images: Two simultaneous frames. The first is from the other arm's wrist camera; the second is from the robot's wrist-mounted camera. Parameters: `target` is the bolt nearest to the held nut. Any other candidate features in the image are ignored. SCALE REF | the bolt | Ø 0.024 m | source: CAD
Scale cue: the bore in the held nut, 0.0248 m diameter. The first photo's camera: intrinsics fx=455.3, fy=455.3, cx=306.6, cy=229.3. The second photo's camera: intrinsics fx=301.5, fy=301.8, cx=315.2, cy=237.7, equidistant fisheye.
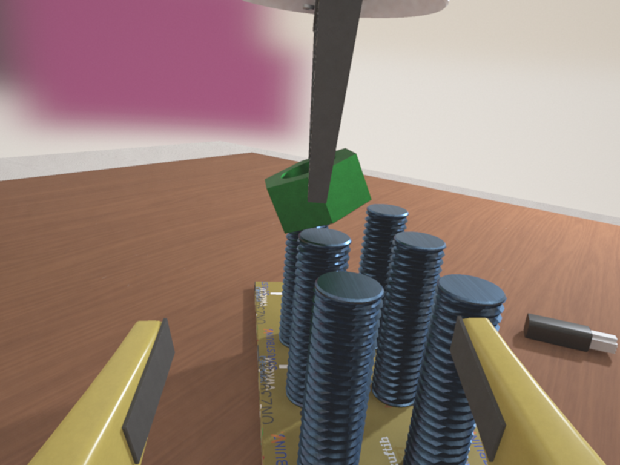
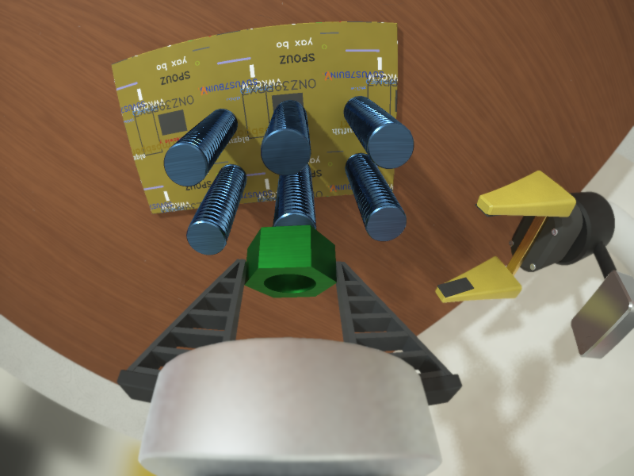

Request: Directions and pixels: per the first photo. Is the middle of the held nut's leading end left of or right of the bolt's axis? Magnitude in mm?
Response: 1.4 mm left

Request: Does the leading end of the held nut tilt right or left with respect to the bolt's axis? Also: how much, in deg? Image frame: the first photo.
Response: 25° right

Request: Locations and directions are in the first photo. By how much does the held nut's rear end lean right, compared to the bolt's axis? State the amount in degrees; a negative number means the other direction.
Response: -25

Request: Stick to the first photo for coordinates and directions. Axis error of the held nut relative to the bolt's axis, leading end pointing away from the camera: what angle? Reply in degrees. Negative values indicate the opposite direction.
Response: 2

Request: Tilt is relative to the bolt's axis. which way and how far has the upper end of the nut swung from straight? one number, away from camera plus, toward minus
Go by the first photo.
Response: -2°

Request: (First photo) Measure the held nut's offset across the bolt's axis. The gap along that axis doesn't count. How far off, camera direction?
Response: 1.8 mm too far from the camera.
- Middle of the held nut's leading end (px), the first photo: [324, 210]
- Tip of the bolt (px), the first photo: [325, 235]
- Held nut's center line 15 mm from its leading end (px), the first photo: [312, 178]
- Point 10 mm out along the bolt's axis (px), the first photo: [327, 213]
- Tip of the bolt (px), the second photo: [294, 232]
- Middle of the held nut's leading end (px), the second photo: [290, 246]
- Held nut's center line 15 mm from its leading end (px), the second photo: [290, 273]
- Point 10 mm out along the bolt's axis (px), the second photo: [294, 243]
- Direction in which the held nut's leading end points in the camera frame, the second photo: [-0.02, -0.87, 0.50]
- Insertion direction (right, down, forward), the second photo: [-0.05, -0.58, 0.81]
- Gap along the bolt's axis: 10.7 mm
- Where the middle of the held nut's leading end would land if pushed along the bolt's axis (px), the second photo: [290, 234]
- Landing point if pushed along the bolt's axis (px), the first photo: [321, 234]

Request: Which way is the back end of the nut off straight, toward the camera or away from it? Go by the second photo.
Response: Away from the camera, by 25°.

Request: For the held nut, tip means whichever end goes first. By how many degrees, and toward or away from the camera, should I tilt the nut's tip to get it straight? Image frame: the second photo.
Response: 25 degrees, away from the camera.
